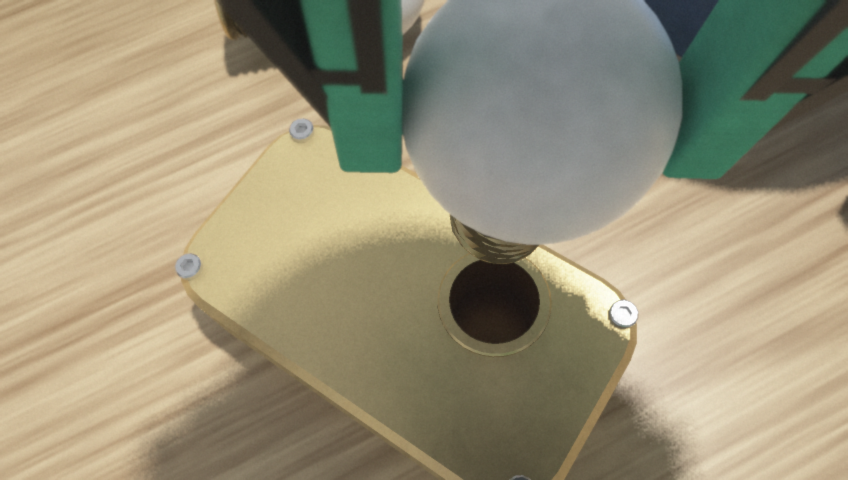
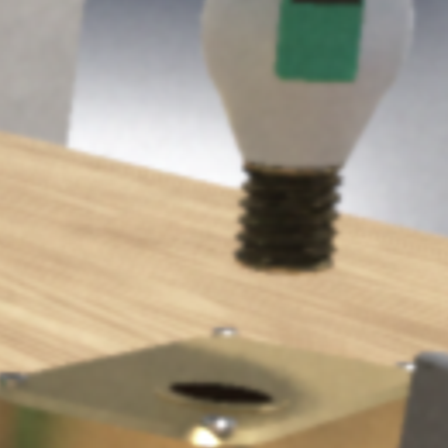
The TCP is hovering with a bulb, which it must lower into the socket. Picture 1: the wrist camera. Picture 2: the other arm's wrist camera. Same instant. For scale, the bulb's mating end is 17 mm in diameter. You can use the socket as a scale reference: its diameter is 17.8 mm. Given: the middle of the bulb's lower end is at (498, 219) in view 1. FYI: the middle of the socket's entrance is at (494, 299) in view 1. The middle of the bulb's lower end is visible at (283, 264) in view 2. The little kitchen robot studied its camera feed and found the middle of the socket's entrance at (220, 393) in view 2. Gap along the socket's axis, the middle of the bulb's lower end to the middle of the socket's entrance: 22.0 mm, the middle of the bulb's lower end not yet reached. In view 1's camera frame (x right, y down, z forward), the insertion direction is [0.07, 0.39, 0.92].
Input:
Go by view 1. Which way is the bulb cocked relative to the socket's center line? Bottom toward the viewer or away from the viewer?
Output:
away
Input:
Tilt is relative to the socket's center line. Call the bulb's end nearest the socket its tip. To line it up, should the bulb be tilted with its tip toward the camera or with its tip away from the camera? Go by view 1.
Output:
Tilt it 3° with its tip toward the camera.
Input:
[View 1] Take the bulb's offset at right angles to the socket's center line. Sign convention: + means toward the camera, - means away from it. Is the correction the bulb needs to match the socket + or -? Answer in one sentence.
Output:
The correction is +.
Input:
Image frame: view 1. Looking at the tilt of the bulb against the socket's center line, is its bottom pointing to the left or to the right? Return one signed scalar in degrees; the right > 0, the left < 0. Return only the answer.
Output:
-5
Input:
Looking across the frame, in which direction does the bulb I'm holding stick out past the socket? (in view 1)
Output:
To the left.
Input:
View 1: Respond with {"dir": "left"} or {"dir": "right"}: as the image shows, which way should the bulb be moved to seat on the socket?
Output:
{"dir": "right"}
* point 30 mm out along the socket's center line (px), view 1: (502, 239)
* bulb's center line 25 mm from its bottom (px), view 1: (521, 153)
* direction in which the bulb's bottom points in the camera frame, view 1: [0.00, 0.33, 0.95]
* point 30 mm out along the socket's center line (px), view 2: (246, 211)
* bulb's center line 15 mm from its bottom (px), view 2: (292, 171)
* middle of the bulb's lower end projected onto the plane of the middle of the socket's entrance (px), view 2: (263, 396)
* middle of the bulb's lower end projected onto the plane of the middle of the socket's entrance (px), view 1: (493, 265)
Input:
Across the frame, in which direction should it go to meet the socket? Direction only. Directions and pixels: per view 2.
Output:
left
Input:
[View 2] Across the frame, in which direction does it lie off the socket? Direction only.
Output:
right
